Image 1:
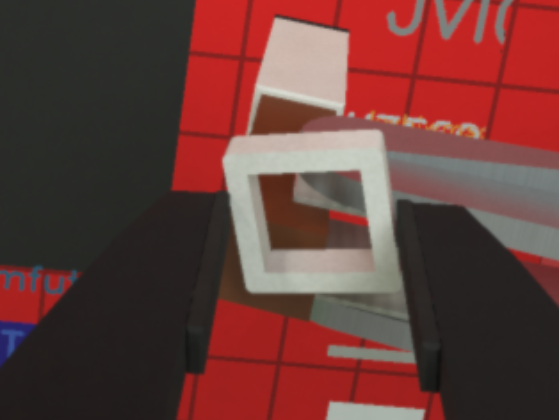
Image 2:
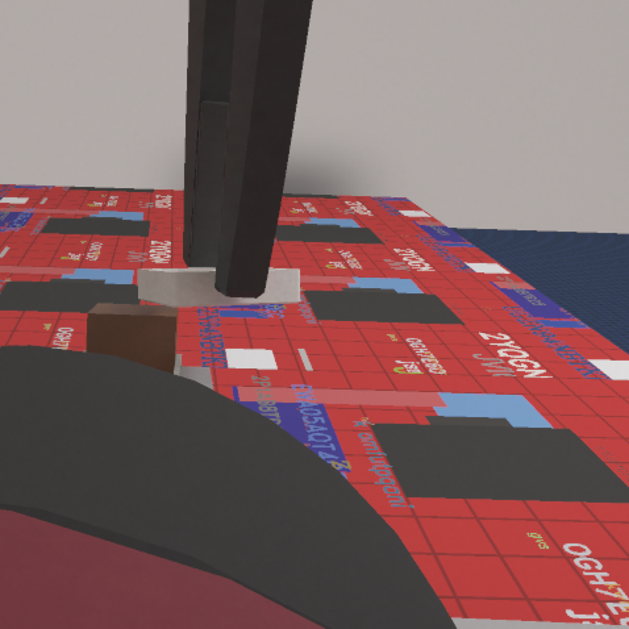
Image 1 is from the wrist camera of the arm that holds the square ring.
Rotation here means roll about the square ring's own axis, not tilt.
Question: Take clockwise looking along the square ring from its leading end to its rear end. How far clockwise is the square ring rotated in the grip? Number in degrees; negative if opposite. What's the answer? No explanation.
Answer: 9
